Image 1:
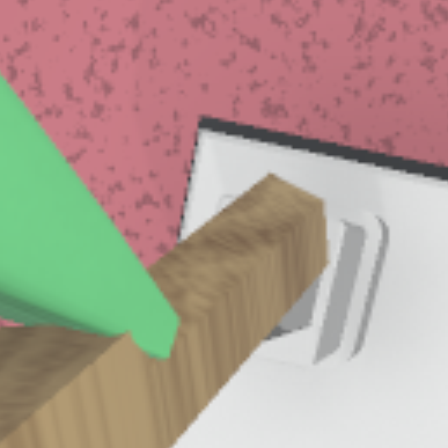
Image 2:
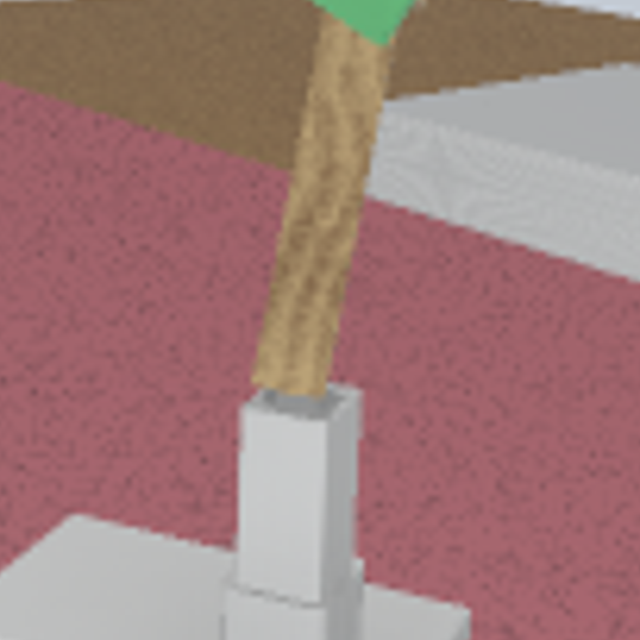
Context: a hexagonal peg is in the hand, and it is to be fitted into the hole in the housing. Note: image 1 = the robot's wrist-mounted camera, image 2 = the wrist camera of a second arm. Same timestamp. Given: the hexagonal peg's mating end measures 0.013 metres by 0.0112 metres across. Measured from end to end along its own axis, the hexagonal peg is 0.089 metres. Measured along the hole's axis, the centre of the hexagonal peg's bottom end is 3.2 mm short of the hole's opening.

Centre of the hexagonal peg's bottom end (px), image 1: (276, 236)
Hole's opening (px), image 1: (266, 283)
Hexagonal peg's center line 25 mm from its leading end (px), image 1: (206, 302)
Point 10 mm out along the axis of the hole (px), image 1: (251, 284)
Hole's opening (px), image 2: (302, 397)
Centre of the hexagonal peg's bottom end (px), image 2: (288, 388)
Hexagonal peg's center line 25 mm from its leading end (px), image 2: (320, 229)
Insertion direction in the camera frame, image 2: [-0.03, 0.97, 0.24]
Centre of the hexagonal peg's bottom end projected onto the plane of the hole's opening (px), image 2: (287, 407)
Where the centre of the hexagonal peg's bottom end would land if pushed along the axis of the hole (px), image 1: (280, 237)
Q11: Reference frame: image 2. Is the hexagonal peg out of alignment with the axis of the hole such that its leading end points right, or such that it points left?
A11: Left
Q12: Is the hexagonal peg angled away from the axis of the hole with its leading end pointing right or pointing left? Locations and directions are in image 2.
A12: Left
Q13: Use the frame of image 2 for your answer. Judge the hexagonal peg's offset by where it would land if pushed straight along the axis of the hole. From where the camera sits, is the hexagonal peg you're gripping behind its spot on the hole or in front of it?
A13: In front
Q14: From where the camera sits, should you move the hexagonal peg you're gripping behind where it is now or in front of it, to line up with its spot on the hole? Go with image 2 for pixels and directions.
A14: Behind
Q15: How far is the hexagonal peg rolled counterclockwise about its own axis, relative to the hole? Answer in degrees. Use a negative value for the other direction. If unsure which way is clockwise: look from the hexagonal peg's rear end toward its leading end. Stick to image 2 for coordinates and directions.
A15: 16.2
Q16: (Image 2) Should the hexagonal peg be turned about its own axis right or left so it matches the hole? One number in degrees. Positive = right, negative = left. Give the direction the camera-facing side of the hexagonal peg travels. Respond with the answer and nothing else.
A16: -16.2
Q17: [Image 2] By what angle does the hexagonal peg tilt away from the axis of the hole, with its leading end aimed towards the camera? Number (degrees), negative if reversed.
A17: 13.3
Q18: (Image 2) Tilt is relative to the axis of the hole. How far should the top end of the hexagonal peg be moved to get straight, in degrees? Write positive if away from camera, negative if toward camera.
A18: -13.3°
